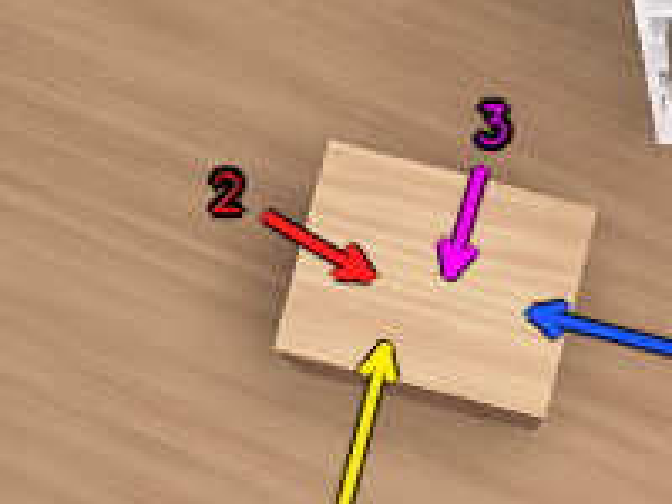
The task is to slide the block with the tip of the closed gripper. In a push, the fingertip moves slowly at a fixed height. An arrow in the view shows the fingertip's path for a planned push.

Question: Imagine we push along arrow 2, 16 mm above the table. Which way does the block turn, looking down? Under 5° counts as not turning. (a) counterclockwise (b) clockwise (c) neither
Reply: c
